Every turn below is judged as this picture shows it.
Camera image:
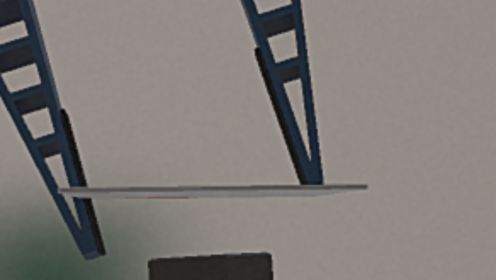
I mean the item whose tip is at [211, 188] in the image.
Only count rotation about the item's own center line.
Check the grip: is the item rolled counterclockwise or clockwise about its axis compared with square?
clockwise

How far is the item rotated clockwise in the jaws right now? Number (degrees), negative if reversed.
16
